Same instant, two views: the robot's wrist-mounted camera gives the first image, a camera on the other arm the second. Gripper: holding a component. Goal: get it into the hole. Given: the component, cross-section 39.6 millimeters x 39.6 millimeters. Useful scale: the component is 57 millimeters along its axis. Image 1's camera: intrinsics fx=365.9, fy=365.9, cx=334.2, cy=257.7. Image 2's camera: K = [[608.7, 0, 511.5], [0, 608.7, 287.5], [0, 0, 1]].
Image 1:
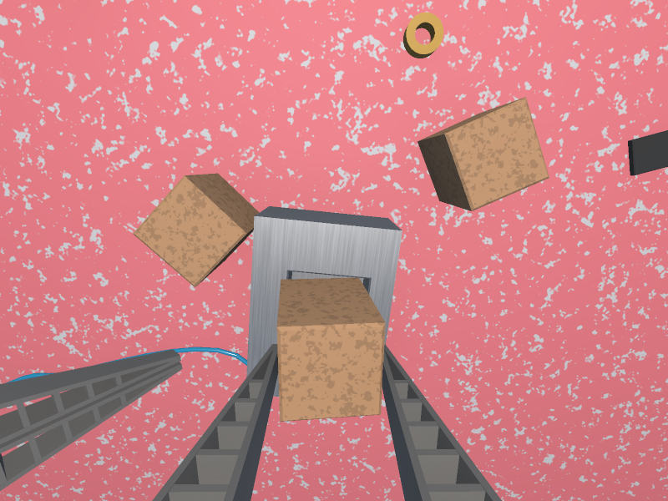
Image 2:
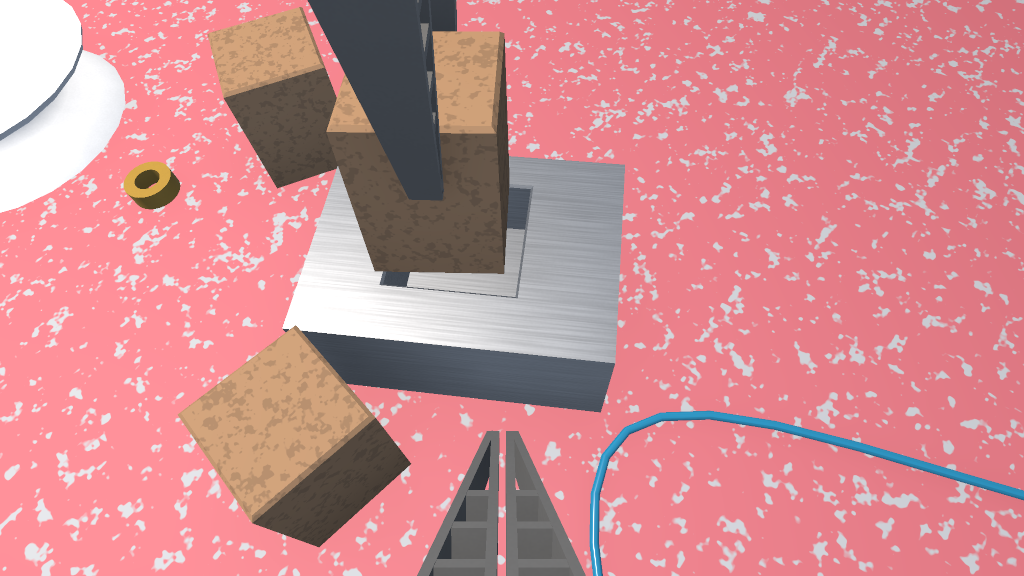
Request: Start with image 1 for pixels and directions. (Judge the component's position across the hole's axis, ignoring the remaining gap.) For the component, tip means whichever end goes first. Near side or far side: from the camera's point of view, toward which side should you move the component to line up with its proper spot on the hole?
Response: Far side
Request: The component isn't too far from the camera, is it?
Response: No, it isn't.
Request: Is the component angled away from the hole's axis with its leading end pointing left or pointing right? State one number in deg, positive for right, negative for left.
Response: -6
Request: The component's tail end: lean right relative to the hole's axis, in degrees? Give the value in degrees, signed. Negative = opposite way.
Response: 6
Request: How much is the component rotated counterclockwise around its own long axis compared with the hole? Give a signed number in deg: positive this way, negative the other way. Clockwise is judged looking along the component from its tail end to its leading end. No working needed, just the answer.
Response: 5
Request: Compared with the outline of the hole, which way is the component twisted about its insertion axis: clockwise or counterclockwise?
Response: It's twisted counterclockwise.
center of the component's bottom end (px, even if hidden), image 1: (320, 313)
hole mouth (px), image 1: (325, 313)
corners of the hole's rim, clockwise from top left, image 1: (288, 271), (369, 279), (360, 352), (283, 346)
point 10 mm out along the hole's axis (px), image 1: (325, 320)
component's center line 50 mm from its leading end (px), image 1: (330, 365)
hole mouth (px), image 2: (459, 233)
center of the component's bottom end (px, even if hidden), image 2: (446, 225)
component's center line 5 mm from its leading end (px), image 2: (444, 215)
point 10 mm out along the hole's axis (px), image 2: (456, 215)
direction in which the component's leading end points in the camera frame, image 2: [0.02, 0.57, 0.82]
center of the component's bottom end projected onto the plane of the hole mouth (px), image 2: (449, 239)
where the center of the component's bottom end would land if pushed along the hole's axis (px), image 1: (320, 307)
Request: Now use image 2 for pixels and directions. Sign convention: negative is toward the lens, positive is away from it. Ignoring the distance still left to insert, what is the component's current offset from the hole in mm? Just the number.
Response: -1.8
